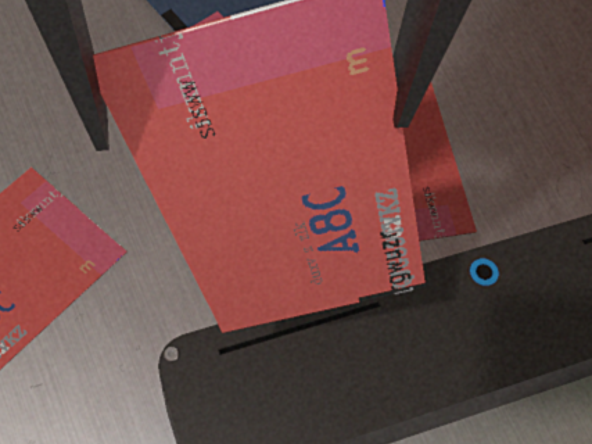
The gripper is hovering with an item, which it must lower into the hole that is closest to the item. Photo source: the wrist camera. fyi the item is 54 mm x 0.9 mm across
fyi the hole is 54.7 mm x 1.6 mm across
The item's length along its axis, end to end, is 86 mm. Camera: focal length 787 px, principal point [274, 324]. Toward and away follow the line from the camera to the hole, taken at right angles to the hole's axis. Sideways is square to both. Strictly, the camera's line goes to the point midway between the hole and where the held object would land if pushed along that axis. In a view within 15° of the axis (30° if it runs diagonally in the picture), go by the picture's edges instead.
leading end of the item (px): [322, 309]
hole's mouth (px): [301, 327]
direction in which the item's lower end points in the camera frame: [0.24, 0.58, 0.78]
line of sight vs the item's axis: 38°
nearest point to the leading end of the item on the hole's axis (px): [321, 269]
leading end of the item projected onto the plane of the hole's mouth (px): [301, 360]

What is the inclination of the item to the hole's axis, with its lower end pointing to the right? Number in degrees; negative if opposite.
23

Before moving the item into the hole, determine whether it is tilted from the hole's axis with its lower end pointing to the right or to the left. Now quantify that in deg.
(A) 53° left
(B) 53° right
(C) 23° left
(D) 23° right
D

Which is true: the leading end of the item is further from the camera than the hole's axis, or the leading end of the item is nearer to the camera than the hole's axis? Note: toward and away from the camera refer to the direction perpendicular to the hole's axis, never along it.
nearer

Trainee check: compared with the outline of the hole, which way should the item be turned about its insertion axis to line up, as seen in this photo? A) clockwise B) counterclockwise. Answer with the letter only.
B

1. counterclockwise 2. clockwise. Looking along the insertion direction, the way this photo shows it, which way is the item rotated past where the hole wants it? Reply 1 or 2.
2

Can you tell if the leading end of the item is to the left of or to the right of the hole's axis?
right

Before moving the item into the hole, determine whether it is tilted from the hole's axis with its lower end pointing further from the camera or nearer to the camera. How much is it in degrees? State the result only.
10° nearer
